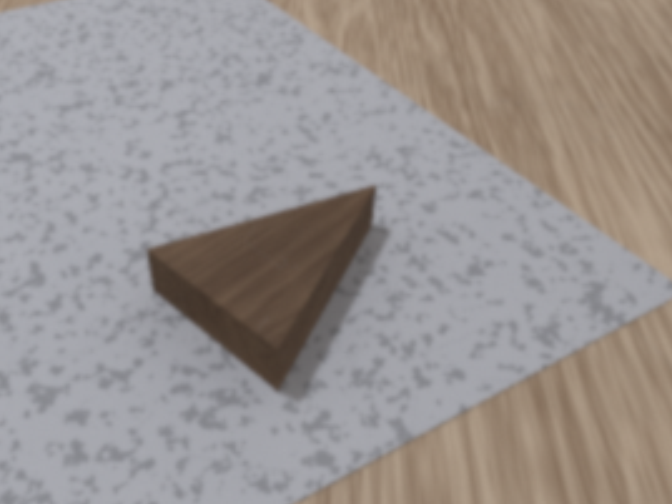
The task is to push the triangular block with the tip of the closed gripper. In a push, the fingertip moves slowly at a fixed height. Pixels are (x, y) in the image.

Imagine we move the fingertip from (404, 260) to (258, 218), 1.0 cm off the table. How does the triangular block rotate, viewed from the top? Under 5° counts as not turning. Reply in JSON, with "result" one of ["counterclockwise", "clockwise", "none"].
{"result": "counterclockwise"}
